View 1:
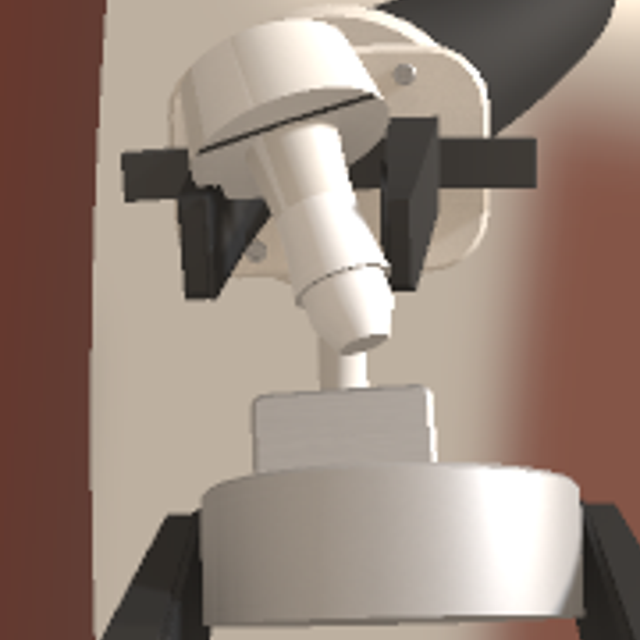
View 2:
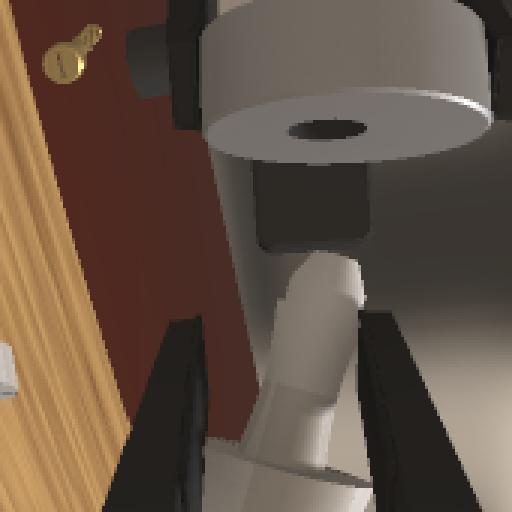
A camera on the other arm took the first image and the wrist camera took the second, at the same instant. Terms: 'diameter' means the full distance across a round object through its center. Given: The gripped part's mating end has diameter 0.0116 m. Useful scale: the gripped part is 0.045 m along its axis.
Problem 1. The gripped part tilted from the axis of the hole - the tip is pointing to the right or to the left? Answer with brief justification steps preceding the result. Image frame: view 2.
Tip at (336, 257)
30 mm back along its center line: (283, 450)
If it were straight, that would be at (345, 456)
The difference has a component of 60.8 px to the left
At about 6.67 px/mm, that's 60.8 / 6.67 = 9.1 mm
Its tail end leans asin(9.1 / 30) = 18° that way, so its tip points to the right
So: Right
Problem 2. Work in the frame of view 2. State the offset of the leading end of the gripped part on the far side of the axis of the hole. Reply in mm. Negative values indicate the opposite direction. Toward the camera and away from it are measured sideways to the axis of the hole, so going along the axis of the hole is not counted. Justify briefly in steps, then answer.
Tip at (336, 257), hole at (327, 130)
Gap along the axis ≈ 21.0 mm
Pushed straight in, it lands at (330, 122)
Its miss has a component of 7.5 px nearer to the camera
Scale that way ≈ 1.6 px/mm
Offset = 7.5 / 1.6 = 4.7 mm
So: -4.7
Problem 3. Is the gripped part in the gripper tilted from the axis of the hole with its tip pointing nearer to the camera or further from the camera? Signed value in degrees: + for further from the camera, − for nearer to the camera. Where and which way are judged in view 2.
+2
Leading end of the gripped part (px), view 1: (363, 344)
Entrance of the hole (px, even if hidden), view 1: (364, 495)
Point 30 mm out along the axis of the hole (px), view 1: (360, 269)
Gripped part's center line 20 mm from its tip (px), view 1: (316, 215)
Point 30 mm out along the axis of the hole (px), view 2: (336, 318)
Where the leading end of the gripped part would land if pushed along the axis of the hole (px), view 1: (366, 500)
